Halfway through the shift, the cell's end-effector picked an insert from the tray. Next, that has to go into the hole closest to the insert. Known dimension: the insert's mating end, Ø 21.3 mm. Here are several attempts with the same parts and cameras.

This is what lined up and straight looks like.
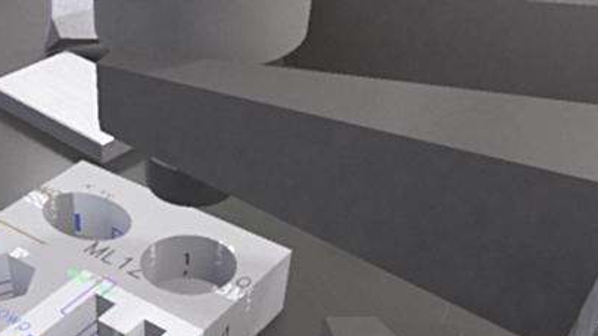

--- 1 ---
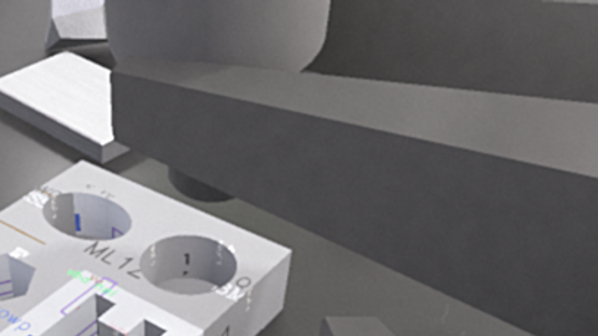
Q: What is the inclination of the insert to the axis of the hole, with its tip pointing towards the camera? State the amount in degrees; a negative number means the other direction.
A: -11

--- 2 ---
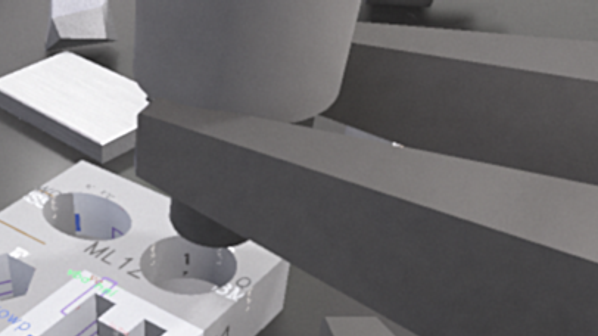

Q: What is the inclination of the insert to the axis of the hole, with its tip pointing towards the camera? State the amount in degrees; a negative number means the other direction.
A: 0

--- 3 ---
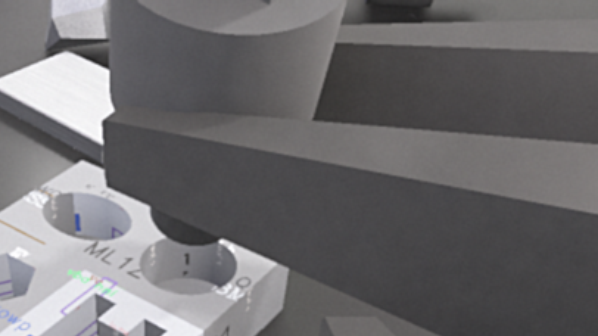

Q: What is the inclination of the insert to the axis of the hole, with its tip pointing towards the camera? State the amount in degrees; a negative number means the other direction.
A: -13

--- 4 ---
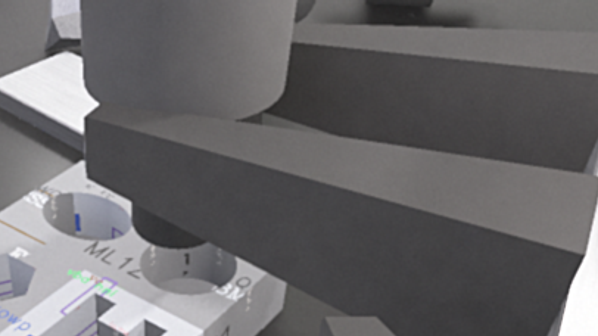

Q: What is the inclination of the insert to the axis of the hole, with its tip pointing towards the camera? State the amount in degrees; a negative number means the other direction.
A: 1

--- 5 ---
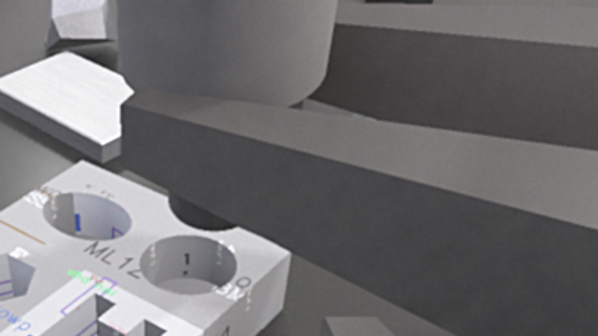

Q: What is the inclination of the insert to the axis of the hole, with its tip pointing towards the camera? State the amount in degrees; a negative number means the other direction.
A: -4

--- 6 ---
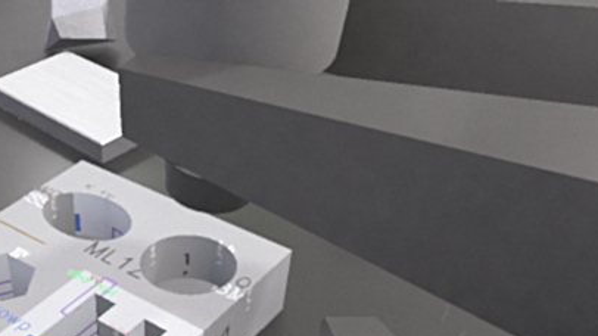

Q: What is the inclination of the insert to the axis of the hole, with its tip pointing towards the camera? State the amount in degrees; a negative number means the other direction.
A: -3

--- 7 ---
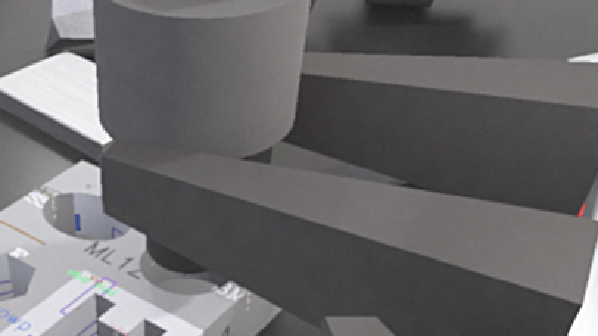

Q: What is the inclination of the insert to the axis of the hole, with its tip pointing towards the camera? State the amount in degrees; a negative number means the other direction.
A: 0
